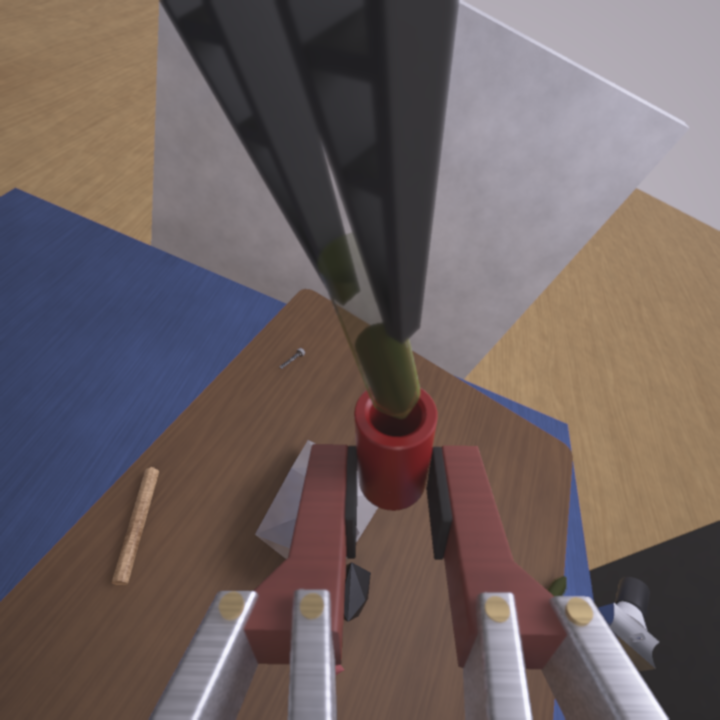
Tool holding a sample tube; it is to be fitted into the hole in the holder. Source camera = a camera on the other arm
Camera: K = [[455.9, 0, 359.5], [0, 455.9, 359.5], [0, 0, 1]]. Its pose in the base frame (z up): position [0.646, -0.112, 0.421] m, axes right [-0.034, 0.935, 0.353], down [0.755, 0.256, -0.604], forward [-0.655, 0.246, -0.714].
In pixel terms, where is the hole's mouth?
x=395, y=411
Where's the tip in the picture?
x=401, y=413
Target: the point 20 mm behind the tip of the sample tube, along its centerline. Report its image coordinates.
x=386, y=364
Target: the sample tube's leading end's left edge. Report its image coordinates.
x=395, y=413
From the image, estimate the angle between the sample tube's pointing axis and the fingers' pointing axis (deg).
0
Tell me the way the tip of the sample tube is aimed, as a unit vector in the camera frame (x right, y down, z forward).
[0.22, 0.57, 0.79]
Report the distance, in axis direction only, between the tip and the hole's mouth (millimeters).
3
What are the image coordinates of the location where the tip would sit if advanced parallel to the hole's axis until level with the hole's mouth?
x=400, y=421
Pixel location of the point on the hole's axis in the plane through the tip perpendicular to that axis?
x=396, y=404
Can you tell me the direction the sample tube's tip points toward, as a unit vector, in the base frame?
[-0.10, 0.54, -0.83]
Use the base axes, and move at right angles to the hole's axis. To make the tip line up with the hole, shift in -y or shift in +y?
-y
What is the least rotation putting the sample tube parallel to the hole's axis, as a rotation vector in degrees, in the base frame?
[-11, -5, -2]
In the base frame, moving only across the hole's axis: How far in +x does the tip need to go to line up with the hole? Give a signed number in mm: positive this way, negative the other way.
-3
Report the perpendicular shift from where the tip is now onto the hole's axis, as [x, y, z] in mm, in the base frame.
[-2.6, -1.1, -0.5]
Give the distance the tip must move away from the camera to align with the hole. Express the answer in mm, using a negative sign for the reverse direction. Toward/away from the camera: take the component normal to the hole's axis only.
3
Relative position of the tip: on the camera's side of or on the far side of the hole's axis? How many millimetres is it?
3 mm to the camera's side
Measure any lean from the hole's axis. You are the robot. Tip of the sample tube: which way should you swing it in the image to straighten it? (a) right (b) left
b
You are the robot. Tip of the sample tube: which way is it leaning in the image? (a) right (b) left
a
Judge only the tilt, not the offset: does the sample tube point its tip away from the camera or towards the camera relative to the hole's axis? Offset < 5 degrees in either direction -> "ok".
away
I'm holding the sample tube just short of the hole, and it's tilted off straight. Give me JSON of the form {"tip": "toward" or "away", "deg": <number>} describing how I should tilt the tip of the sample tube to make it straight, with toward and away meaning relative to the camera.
{"tip": "toward", "deg": 7}
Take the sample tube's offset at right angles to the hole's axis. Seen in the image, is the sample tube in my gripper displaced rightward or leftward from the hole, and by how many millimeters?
Rightward, 1 mm
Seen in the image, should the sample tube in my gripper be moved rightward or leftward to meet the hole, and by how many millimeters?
Leftward, 1 mm
